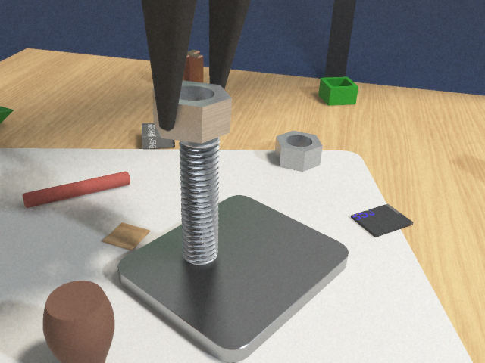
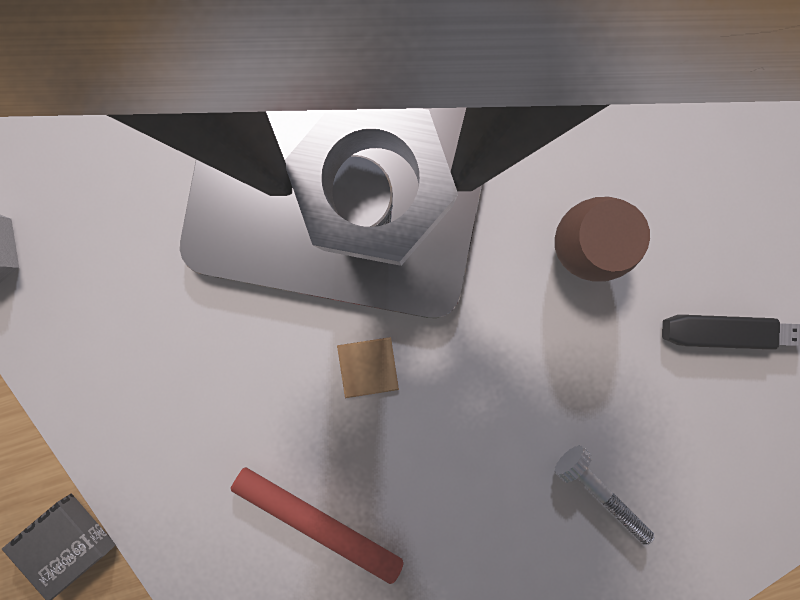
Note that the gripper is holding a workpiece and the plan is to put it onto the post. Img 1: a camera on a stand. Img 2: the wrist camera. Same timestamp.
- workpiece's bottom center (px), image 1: (191, 127)
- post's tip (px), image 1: (199, 137)
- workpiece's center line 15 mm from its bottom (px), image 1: (191, 97)
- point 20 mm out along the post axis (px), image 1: (199, 97)
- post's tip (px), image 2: (353, 193)
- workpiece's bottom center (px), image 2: (375, 191)
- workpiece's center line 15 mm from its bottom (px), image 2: (371, 179)
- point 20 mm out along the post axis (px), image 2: (349, 177)
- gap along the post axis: 6.8 mm
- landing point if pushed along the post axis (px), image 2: (376, 196)
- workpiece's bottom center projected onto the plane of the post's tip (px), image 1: (191, 140)
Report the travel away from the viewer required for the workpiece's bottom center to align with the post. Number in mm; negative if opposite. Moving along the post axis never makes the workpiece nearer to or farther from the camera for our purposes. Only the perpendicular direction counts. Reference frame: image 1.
4.1
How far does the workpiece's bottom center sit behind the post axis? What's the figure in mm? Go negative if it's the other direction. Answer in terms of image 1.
-4.1
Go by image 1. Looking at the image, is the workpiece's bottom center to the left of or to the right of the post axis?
left
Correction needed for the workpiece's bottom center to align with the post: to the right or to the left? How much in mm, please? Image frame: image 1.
right, 3.8 mm
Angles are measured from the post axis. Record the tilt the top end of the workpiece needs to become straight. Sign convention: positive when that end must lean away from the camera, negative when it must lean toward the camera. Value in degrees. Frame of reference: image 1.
-2°
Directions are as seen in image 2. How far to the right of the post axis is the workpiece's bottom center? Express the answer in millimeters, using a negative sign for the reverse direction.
5.5
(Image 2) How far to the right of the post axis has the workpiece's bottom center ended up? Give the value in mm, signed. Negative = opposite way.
5.5
